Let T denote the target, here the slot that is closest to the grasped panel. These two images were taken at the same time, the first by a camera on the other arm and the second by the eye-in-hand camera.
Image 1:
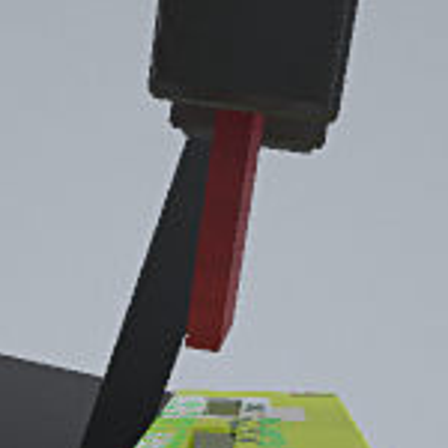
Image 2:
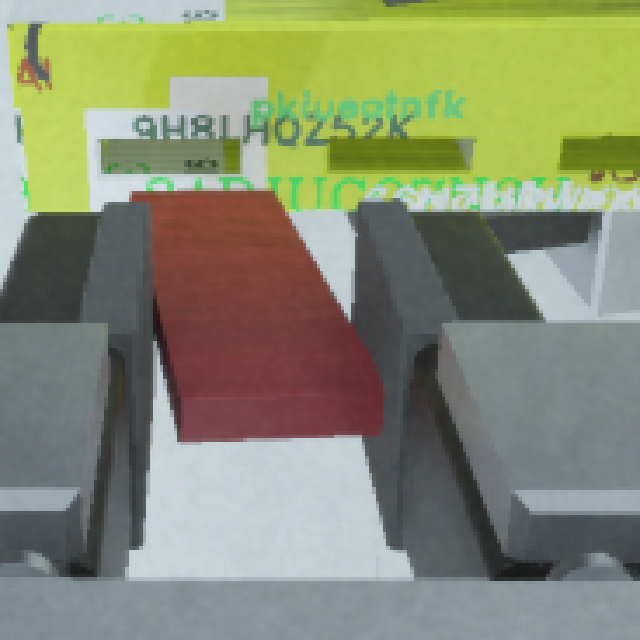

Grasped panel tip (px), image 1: (210, 336)
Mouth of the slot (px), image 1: (222, 406)
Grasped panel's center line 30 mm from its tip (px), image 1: (239, 132)
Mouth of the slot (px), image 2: (171, 158)
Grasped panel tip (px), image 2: (201, 206)
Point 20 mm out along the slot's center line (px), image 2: (166, 223)
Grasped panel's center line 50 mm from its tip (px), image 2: (270, 379)
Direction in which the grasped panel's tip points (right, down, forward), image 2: [-0.11, -0.39, 0.91]
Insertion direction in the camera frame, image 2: [0.04, -0.51, 0.86]
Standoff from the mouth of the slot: 11.6 mm
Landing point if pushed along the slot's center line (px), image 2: (201, 169)
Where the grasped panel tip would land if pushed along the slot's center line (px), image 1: (208, 409)
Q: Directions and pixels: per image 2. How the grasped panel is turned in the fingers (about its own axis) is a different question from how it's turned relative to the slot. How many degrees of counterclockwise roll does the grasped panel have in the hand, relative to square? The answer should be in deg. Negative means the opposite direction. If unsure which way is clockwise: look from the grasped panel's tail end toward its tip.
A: -3
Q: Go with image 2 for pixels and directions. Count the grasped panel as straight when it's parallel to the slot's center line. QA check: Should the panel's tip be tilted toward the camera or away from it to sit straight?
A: The tip should be tilted 8° toward the camera.
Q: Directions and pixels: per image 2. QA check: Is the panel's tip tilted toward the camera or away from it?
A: The tip is tilted 8° away from the camera.
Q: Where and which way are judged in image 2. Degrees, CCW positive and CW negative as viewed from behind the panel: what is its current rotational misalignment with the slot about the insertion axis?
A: -3°
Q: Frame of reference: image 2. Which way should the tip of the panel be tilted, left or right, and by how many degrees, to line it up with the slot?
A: Right, 8 degrees
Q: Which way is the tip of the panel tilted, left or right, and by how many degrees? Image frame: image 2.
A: Left, 8 degrees
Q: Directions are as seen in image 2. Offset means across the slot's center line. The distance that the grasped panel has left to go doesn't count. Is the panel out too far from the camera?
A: Yes
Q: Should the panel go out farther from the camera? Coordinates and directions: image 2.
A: No
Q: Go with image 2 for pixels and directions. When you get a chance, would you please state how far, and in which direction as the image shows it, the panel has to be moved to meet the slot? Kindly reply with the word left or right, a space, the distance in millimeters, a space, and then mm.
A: left 4.8 mm
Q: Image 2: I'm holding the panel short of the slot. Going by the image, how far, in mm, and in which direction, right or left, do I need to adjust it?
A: 4.8 mm, left
